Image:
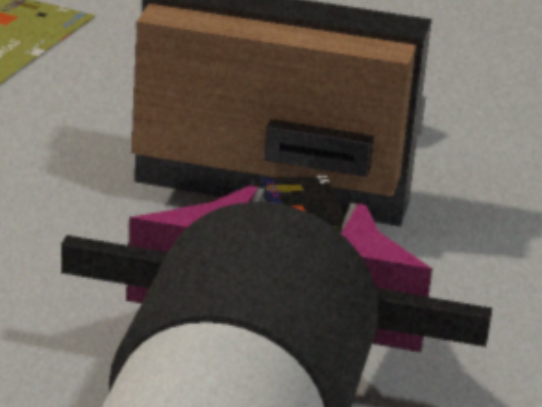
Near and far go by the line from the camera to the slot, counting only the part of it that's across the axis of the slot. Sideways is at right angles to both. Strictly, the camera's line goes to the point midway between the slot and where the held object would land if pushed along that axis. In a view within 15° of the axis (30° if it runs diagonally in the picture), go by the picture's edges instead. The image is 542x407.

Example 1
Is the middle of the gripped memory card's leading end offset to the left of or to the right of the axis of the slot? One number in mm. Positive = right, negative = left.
-4.5
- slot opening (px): [316, 152]
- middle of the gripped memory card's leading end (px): [289, 179]
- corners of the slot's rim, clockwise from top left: [279, 142], [354, 154], [353, 162], [278, 150]
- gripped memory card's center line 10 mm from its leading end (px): [295, 194]
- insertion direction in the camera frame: [0.20, -0.50, 0.84]
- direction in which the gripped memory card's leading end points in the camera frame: [-0.20, -0.53, 0.82]
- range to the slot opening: 65.4 cm
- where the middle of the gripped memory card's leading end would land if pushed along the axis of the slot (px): [302, 150]
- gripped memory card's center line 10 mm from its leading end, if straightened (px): [282, 193]
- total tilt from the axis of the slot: 23°
